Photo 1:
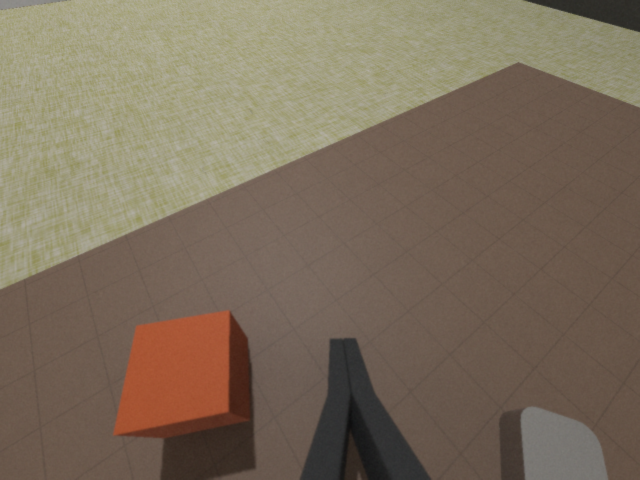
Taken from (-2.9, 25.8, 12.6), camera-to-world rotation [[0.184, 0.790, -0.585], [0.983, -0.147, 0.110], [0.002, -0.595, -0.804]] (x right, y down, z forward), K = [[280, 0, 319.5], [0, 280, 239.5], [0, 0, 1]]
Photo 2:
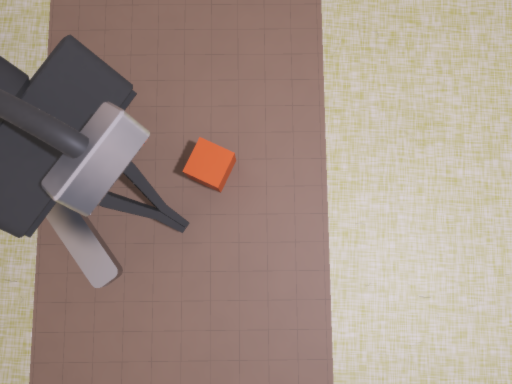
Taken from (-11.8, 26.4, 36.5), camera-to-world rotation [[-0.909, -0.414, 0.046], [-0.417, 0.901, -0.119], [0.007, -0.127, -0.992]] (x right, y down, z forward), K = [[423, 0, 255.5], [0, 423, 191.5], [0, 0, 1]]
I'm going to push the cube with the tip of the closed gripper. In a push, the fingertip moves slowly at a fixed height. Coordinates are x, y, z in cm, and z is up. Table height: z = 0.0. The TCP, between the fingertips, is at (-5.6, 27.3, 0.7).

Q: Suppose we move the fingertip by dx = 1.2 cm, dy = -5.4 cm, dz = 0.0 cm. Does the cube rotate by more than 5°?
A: Yes.

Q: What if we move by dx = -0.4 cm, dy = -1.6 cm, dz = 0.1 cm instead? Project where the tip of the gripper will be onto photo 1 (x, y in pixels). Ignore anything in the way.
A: (302, 353)

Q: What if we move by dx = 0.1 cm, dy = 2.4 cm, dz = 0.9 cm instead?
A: (404, 339)

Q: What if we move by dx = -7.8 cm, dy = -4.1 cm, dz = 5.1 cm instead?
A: (208, 144)

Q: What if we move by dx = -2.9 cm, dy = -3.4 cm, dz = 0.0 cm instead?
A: (255, 302)

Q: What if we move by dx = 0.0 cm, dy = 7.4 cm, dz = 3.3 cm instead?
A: (561, 288)

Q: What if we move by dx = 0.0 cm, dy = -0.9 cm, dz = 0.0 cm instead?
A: (320, 360)
